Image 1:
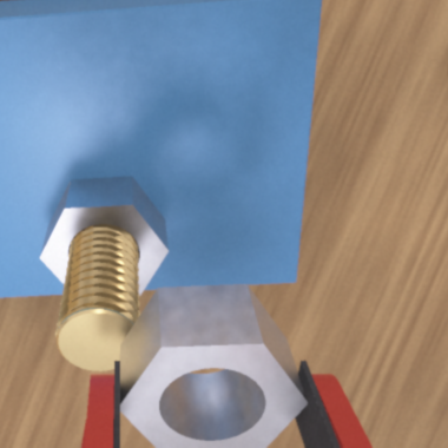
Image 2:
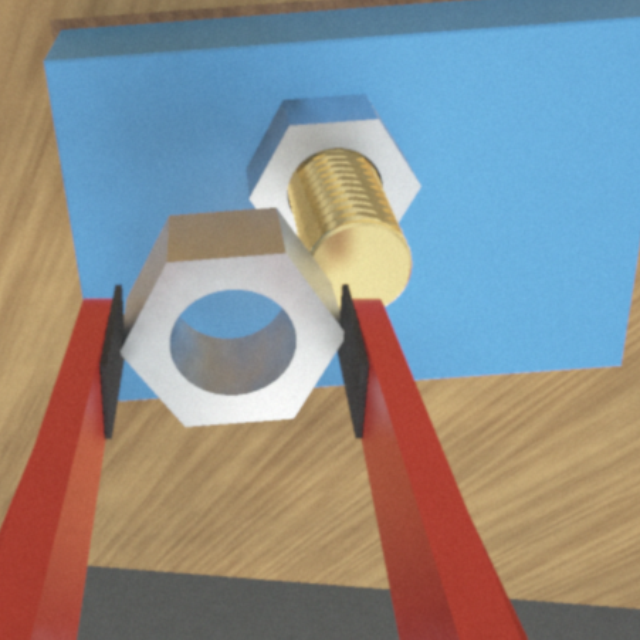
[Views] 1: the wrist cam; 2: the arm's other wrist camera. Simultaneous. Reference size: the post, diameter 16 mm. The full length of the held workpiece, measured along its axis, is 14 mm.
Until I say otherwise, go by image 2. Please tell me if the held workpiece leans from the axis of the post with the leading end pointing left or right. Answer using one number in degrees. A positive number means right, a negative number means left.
-1
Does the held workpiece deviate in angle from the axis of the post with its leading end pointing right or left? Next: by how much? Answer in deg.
1 deg left
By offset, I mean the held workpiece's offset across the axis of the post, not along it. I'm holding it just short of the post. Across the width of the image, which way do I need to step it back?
To the right.
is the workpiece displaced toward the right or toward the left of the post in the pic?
toward the left
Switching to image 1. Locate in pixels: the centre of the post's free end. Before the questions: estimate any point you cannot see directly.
(97,342)
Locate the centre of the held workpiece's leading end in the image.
(202,340)
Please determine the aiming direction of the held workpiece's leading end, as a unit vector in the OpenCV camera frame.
[0.03, -0.45, 0.89]
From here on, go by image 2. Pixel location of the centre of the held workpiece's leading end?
(229,290)
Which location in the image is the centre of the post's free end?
(359,270)
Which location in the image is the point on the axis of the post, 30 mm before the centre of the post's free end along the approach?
(401,401)
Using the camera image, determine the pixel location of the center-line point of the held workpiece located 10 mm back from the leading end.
(232,328)
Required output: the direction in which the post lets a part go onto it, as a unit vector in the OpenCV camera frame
[-0.02, -0.44, 0.90]
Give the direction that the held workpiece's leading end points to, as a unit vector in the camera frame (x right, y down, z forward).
[-0.04, -0.44, 0.90]
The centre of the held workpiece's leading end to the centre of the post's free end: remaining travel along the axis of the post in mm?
1.5 mm
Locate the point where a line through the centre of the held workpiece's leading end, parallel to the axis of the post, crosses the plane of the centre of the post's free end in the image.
(228,284)
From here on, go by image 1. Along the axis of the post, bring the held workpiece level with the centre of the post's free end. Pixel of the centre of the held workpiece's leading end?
(201,334)
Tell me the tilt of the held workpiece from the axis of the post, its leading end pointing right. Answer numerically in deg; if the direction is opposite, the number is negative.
1
